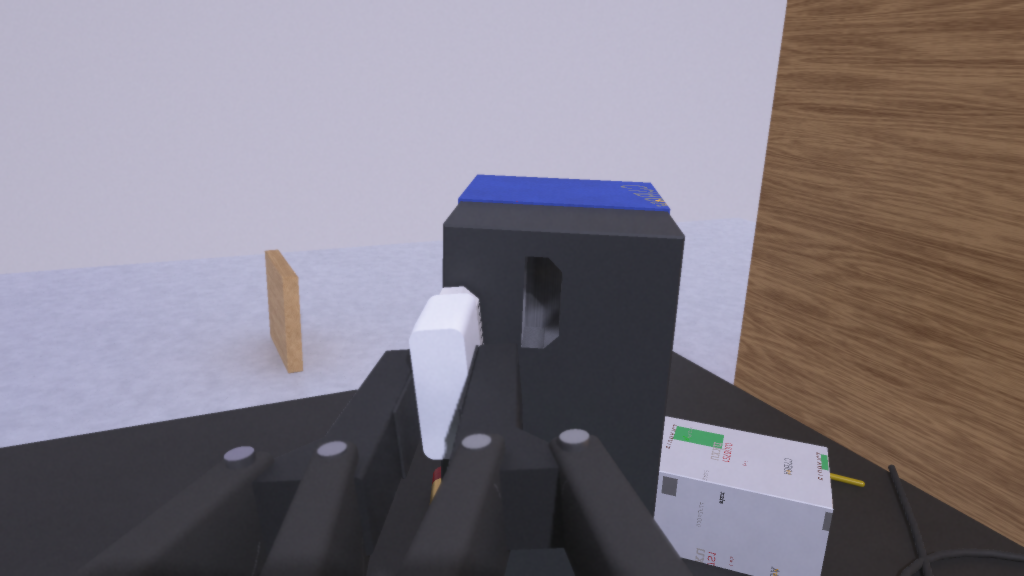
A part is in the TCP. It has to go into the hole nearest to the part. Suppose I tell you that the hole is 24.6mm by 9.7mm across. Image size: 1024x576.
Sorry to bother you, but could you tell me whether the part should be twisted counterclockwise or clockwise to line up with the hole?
Clockwise

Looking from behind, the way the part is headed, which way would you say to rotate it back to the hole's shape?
Clockwise.

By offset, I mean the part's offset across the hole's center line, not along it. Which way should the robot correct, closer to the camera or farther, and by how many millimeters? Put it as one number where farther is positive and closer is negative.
-11 mm

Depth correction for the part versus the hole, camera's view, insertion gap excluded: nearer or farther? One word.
nearer

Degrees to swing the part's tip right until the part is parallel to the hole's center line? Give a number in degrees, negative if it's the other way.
1

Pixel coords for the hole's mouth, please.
(541, 303)

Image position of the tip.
(465, 330)

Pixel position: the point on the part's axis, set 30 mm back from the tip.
(449, 377)

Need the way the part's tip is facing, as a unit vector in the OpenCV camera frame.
[0.05, -0.28, 0.96]

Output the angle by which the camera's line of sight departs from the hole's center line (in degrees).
18°

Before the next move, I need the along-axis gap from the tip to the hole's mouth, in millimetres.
2 mm

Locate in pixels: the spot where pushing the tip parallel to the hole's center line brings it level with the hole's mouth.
(466, 327)

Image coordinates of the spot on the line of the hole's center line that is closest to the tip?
(541, 306)

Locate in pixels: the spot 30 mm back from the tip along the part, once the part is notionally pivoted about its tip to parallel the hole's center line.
(447, 378)
